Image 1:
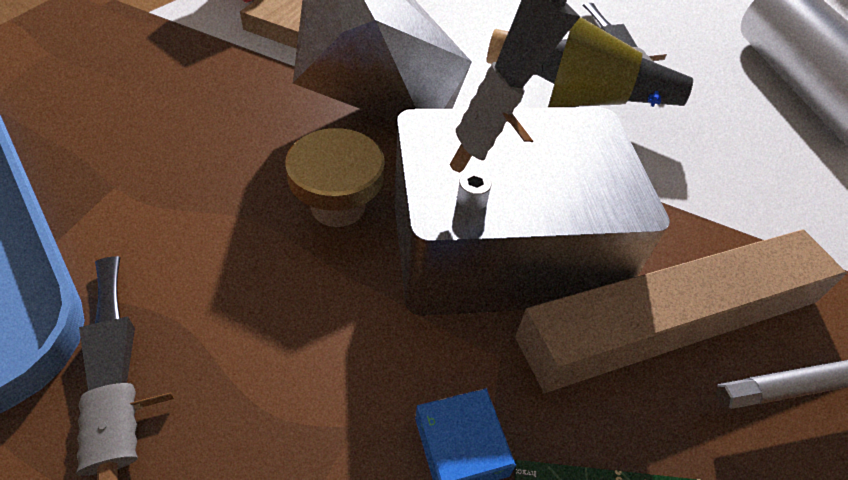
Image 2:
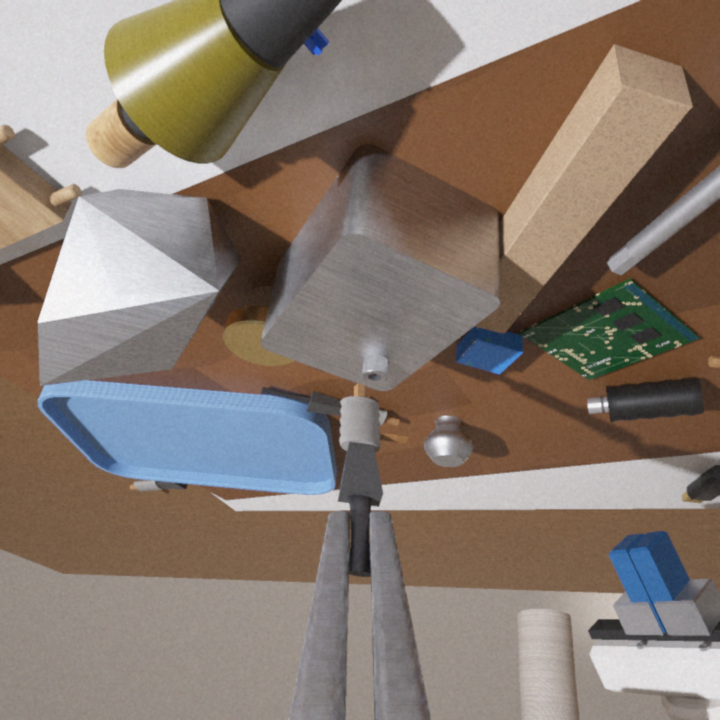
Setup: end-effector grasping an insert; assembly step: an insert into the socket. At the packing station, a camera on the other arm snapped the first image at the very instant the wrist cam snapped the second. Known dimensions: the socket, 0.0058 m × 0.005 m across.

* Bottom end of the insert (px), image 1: [456, 167]
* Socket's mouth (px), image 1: [475, 181]
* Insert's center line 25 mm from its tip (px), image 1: [496, 98]
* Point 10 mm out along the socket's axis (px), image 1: [480, 156]
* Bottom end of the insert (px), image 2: [360, 387]
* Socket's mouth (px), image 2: [374, 377]
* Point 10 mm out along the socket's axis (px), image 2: [372, 399]
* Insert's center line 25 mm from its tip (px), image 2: [360, 433]
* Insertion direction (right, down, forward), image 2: [0.11, -0.84, 0.53]
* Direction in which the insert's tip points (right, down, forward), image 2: [0.00, -0.63, 0.78]
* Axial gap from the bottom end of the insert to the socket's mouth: 3 mm
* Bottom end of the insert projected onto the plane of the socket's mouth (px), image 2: [361, 380]
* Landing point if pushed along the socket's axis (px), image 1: [455, 175]
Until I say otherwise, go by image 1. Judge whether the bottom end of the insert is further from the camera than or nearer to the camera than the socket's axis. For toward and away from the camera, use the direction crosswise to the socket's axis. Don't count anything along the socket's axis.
Further
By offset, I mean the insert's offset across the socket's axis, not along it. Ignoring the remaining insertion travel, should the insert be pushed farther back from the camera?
No.
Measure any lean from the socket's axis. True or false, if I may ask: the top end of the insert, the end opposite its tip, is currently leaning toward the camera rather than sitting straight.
False
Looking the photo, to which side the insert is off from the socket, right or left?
Left
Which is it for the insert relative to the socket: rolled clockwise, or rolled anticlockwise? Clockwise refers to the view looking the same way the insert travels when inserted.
Anticlockwise
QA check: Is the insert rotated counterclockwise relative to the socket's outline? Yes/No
Yes
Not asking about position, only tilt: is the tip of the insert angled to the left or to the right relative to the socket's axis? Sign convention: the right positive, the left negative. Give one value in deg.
-18
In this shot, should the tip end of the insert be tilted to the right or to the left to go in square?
It should be tilted to the right.
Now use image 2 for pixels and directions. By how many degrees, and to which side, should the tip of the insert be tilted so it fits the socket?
5° to the right
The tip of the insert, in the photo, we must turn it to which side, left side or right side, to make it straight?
right
